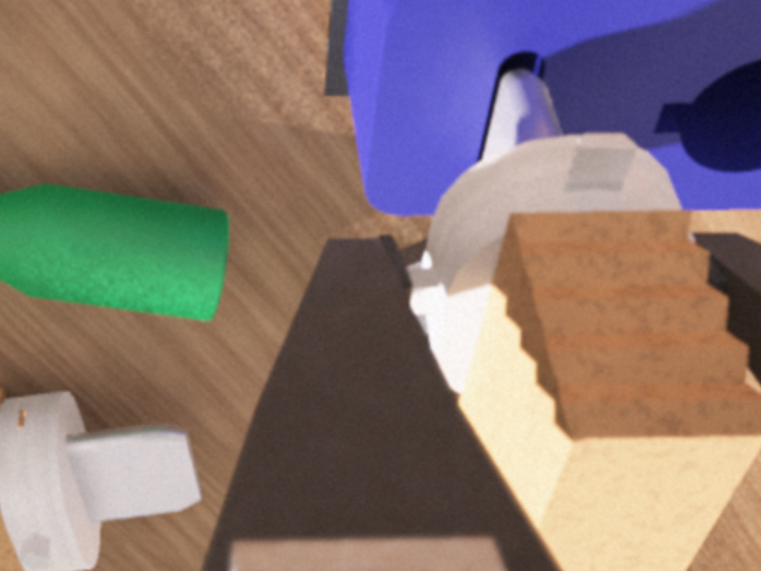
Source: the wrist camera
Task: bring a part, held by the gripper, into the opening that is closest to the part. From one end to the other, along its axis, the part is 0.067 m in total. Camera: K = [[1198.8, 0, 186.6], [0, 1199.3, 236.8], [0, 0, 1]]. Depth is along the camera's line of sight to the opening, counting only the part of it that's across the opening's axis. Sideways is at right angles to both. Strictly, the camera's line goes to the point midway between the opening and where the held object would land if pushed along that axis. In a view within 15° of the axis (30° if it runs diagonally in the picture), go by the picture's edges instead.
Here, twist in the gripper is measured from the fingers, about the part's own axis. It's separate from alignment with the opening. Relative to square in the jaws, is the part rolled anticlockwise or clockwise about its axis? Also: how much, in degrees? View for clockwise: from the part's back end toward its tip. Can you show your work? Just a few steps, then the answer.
Across its tip, its midline runs from (492, 122) to (522, 121)
Square in the fingers, that would run from (492, 122) to (522, 121)
So it's rolled about 0°
=> 0 deg
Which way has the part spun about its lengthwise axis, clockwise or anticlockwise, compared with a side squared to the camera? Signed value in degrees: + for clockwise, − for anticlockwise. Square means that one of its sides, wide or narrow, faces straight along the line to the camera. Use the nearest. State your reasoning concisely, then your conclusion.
Across its tip, its midline runs from (492, 122) to (522, 121)
Square to the camera, that would run from (492, 126) to (522, 117)
So it's rolled about 22° clockwise
=> +22
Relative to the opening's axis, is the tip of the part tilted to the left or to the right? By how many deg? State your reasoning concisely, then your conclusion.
Tip at (507, 122)
50 mm back along its center line: (587, 401)
If it were straight, that would be at (588, 400)
The difference has a component of 1.4 px to the left
At about 8.7 px/mm, that's 1.4 / 8.7 = 0.2 mm
Its back end leans asin(0.2 / 50) = 0° that way
=> 0 deg
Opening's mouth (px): (508, 121)
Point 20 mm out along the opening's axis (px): (537, 218)
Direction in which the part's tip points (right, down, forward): [-0.01, -0.73, 0.68]
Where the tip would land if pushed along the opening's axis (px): (507, 121)
